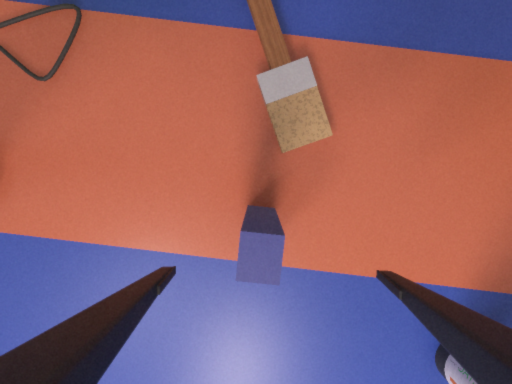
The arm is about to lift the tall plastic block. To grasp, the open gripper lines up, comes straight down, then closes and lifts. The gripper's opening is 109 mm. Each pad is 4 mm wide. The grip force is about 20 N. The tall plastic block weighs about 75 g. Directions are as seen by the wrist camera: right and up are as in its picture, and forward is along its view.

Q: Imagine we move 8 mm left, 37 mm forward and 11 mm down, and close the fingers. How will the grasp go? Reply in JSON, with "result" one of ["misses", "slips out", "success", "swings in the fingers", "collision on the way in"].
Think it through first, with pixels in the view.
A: Open fingertips: (179, 270) and (340, 273)
Their height above the table: 82 mm
Way in: clear.
The fingers overlap it by 24 mm from their tips.
They meet a corner or a slope.
That's too steep for friction to hold.
Answer: {"result": "slips out"}

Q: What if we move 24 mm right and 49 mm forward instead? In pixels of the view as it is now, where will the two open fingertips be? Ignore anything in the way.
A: (228, 251) and (380, 253)

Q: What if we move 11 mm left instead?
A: (156, 269) and (356, 273)
